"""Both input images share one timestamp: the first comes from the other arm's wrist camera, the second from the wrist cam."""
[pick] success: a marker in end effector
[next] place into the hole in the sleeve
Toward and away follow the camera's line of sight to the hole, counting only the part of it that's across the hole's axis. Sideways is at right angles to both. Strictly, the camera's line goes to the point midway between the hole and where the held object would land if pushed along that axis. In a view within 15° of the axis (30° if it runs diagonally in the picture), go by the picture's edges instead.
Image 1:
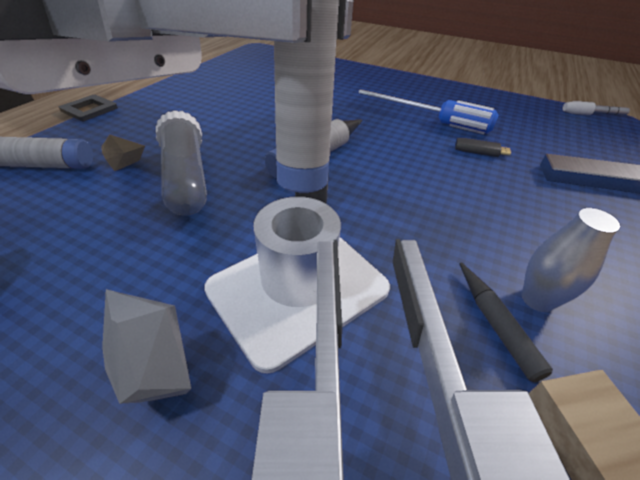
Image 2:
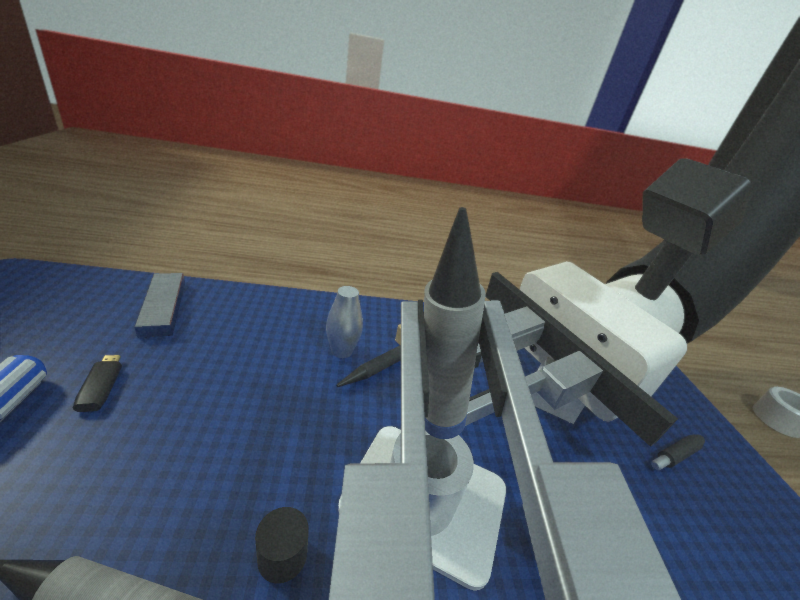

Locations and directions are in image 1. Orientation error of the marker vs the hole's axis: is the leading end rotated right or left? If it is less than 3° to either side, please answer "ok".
ok
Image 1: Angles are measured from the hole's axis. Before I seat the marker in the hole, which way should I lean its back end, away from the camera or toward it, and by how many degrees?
Toward the camera, by 11 degrees.
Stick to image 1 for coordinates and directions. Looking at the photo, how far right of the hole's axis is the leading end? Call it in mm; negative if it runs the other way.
+2.0
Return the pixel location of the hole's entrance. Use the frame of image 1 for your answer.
(297, 223)
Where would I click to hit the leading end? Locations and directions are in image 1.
(302, 182)
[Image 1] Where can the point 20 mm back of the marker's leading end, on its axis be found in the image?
(303, 125)
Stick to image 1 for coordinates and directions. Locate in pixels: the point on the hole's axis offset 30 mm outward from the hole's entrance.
(296, 156)
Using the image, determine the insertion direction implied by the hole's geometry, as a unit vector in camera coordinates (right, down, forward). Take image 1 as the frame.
[-0.03, 0.72, 0.70]
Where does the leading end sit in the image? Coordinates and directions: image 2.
(442, 420)
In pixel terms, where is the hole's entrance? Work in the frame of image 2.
(433, 455)
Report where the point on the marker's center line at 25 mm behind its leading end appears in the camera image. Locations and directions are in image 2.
(446, 378)
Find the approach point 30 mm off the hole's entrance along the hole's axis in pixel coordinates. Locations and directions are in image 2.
(450, 407)
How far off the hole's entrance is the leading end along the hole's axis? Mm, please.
19.9 mm
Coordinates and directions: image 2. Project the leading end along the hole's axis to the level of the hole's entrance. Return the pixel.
(432, 451)
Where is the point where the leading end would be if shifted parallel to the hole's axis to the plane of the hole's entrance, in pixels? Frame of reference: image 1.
(302, 224)
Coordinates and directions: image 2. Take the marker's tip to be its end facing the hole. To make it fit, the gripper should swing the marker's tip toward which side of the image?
Left
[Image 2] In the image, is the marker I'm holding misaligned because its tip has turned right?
Yes
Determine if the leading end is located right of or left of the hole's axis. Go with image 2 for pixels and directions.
left
